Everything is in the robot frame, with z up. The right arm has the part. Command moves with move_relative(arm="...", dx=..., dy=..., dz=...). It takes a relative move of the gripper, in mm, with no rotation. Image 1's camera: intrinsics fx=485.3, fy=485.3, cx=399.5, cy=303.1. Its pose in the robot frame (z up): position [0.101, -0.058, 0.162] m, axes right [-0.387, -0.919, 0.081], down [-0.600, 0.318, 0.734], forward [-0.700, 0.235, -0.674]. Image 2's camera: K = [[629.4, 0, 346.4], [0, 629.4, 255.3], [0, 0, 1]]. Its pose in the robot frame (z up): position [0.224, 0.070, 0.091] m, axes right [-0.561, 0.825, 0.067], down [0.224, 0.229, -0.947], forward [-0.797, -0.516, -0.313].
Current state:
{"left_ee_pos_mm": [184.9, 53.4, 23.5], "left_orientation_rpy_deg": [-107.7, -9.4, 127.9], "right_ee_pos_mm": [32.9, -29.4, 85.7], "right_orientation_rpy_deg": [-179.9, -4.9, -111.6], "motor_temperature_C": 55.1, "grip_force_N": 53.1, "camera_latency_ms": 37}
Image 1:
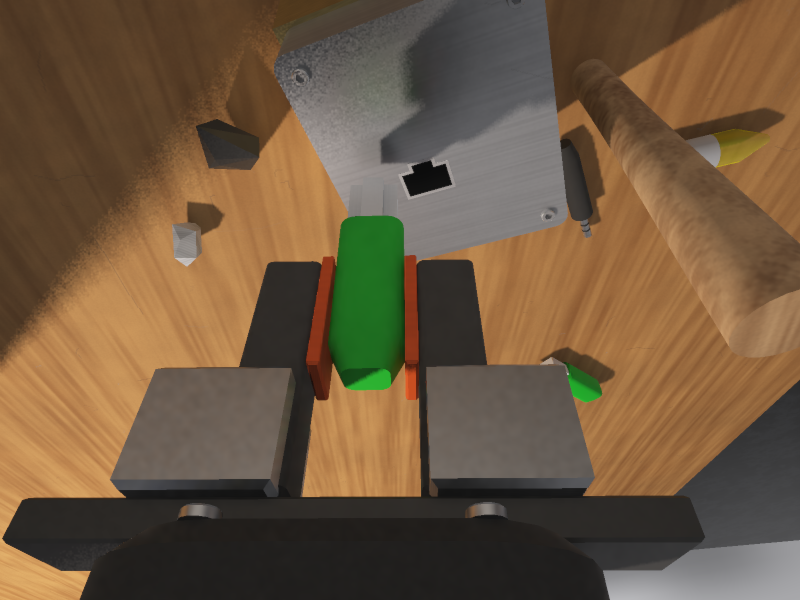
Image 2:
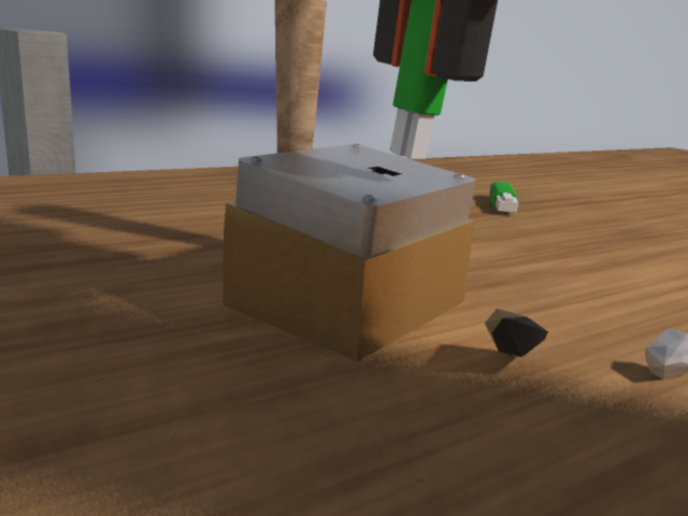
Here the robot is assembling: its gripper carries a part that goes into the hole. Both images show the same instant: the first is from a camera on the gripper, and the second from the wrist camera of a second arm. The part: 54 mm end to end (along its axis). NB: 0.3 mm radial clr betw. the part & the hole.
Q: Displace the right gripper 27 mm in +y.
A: move_relative(arm="right", dx=0.0, dy=27.0, dz=0.0)
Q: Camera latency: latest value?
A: 37 ms
